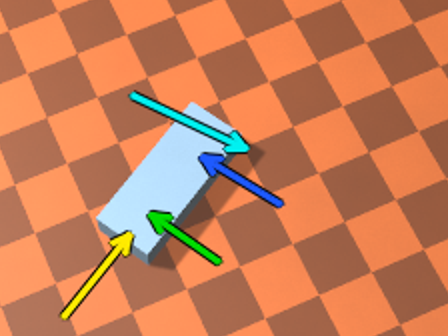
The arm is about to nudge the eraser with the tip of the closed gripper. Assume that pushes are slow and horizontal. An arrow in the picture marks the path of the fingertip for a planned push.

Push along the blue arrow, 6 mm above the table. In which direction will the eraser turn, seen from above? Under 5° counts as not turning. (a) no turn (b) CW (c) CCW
c
